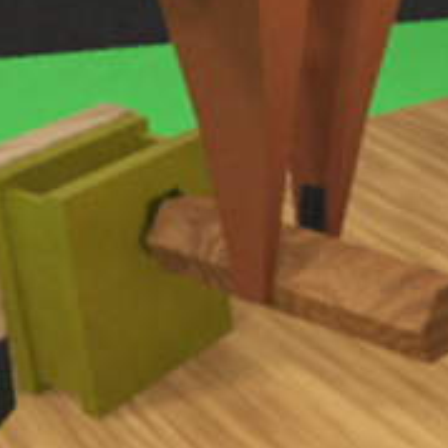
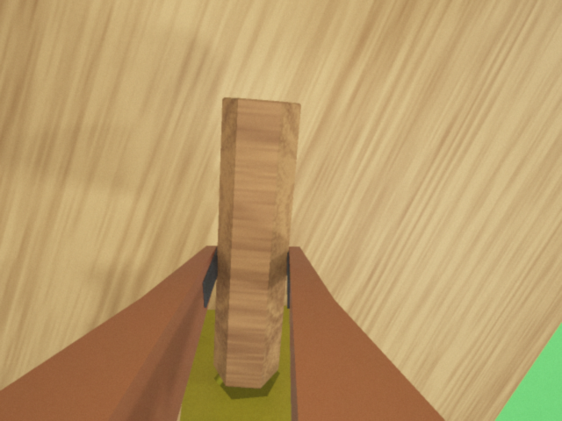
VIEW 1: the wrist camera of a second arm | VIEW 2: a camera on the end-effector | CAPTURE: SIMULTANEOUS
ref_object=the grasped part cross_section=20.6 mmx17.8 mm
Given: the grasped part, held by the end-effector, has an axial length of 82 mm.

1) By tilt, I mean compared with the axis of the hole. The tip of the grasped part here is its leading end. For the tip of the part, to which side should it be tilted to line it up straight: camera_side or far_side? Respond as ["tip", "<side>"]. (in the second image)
["tip", "far_side"]

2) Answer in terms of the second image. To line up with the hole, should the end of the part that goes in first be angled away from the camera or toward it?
away

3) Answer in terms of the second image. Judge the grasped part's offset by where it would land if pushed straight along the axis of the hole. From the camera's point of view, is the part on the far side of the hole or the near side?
The far side

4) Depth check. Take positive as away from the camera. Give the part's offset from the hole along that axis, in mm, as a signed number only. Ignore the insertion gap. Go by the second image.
+0.8

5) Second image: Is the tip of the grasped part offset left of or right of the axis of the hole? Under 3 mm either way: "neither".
neither

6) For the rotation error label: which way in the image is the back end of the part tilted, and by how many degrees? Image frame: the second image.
Right, 2°

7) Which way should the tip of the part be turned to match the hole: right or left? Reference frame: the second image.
Right

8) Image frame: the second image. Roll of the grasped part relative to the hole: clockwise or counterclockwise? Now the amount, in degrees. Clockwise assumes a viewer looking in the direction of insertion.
clockwise, 9°

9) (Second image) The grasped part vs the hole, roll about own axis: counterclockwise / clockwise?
clockwise

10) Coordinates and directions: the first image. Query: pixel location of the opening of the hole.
(167, 226)

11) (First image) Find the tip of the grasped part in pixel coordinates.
(175, 231)

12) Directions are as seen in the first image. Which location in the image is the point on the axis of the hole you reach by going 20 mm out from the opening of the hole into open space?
(229, 243)

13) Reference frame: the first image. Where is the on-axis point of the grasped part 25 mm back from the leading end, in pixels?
(251, 256)

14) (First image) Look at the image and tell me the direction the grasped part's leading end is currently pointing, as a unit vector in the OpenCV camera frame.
[-0.85, -0.24, 0.46]

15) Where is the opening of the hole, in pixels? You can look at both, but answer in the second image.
(247, 375)

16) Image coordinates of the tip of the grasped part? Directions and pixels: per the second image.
(245, 368)

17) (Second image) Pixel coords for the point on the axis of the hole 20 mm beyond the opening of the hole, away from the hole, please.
(248, 321)

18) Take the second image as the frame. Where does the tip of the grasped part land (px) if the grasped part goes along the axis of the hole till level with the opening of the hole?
(245, 374)

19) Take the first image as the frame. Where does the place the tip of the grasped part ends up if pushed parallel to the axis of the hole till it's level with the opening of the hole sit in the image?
(168, 229)
